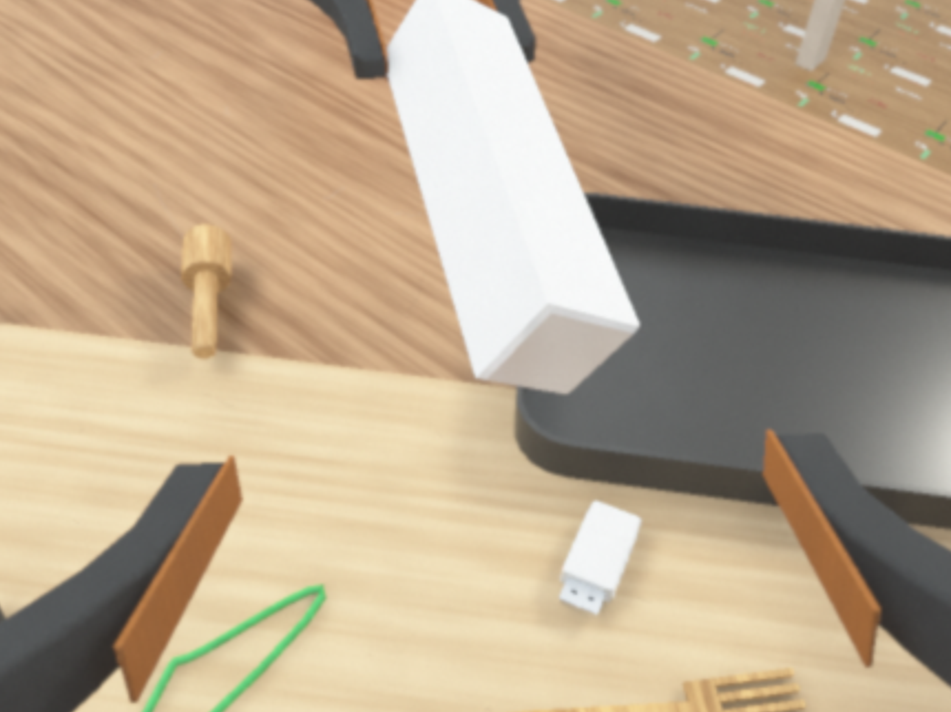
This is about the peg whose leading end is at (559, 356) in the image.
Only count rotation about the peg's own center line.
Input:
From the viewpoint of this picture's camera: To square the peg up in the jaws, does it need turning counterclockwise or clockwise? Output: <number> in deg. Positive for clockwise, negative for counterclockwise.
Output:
-31
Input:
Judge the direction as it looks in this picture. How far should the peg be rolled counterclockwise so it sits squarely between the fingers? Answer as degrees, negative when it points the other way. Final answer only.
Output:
+31
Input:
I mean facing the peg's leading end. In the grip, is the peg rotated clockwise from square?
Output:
Yes
